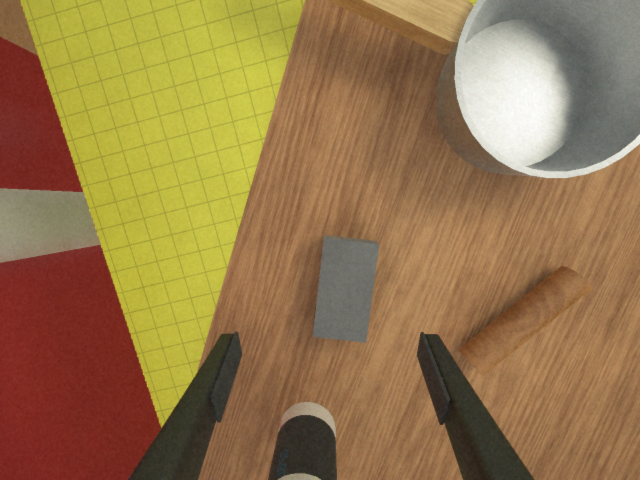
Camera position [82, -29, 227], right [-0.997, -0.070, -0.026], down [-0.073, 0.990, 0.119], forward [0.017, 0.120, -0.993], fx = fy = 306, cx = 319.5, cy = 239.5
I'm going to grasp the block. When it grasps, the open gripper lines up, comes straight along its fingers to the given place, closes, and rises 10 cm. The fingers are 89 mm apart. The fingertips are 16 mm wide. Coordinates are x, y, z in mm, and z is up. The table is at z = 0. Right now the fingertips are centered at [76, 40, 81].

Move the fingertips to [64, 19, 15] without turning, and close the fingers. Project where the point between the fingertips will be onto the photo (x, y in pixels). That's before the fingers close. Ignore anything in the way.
[347, 273]

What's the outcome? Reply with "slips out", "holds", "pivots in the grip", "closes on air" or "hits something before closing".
holds

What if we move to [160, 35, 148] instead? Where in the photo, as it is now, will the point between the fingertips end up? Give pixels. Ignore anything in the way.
[37, 409]

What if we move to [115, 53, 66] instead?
[258, 348]

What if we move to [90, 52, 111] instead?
[292, 403]

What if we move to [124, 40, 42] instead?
[253, 309]

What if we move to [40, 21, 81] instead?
[406, 311]

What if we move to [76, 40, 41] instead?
[329, 314]

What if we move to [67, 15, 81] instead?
[350, 296]

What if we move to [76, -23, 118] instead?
[341, 223]
